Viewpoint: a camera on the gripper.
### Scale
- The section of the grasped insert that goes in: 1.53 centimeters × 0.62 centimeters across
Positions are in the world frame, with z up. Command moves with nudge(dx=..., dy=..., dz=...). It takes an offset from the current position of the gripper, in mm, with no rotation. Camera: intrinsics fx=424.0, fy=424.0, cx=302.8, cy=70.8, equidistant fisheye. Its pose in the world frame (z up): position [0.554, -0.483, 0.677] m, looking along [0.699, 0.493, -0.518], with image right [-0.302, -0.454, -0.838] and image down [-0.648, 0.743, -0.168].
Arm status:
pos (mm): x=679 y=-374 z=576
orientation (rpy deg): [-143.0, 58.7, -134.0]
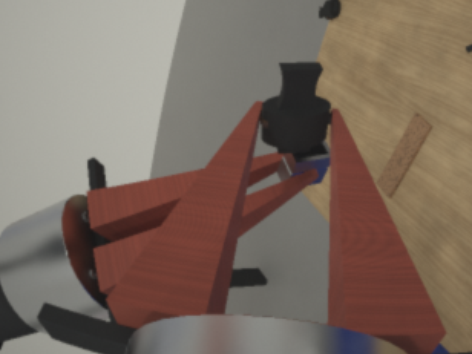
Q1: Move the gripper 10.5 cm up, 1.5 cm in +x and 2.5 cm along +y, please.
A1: nudge(dx=15, dy=25, dz=105)
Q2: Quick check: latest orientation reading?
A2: [-143.0, 58.7, -134.0]
